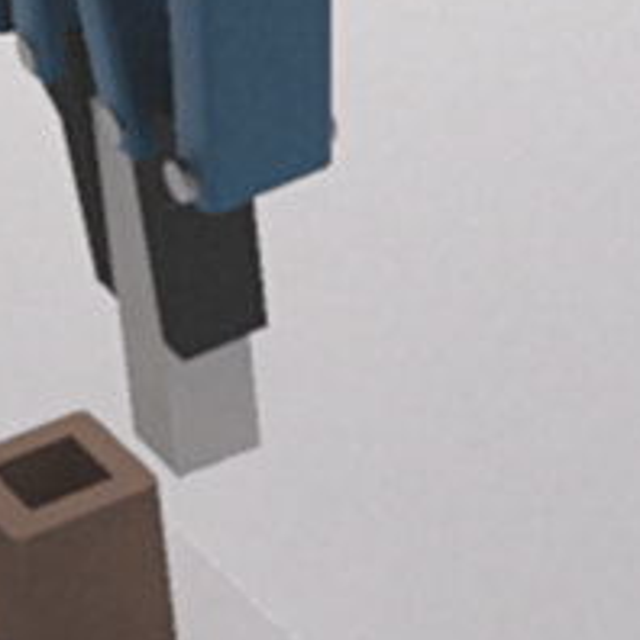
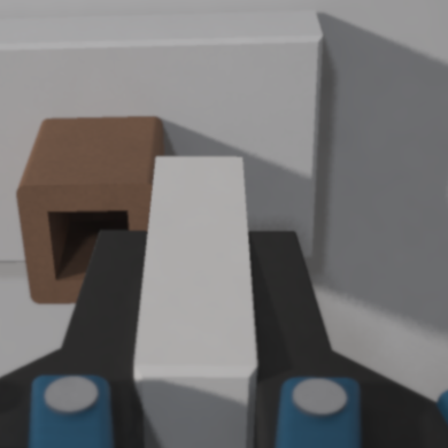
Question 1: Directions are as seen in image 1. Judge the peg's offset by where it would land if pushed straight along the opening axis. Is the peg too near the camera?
Yes

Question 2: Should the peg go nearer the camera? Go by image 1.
No

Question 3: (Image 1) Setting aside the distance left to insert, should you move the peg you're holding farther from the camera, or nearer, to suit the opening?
Farther

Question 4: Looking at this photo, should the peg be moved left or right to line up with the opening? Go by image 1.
It should be moved left.
